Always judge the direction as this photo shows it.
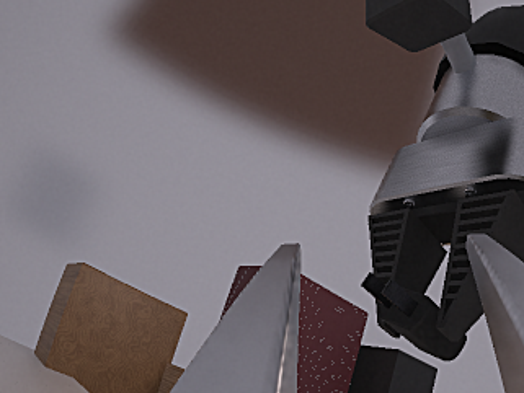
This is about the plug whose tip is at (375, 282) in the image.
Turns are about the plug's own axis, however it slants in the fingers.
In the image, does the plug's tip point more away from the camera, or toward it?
toward

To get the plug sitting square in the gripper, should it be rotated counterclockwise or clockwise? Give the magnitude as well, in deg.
counterclockwise, 16°
